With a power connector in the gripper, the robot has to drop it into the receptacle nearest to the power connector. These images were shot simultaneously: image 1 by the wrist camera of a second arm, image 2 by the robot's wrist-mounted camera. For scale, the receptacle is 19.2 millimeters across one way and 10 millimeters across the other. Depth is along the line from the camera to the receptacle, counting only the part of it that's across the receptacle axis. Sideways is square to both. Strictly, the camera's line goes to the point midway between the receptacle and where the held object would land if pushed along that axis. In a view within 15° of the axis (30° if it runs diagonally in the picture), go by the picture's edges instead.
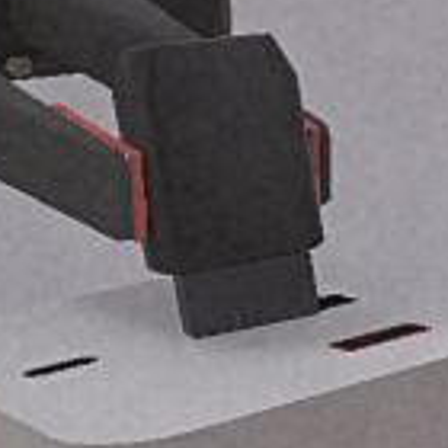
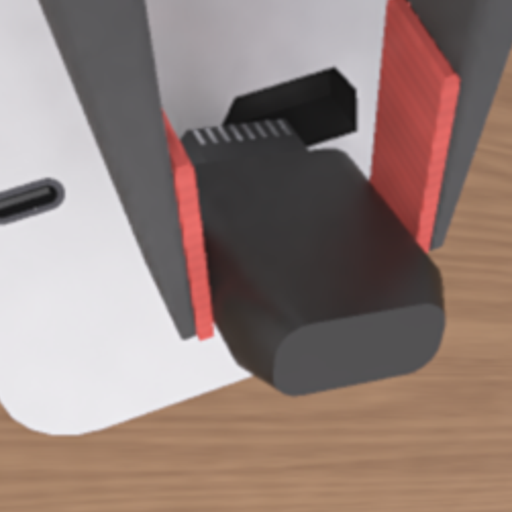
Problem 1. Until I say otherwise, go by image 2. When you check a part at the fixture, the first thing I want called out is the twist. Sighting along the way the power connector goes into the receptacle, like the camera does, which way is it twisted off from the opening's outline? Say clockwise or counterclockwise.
clockwise
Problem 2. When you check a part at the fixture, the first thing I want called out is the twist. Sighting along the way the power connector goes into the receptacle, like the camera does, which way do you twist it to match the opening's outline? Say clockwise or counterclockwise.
counterclockwise
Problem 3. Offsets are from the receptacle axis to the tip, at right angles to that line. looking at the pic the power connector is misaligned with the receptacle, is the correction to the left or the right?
to the right
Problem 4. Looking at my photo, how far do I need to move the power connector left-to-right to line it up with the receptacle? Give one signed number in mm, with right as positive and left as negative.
+8 mm
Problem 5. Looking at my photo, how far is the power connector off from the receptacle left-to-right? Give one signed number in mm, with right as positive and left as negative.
-8 mm
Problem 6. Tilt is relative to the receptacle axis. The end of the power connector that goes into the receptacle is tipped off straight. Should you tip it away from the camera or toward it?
toward
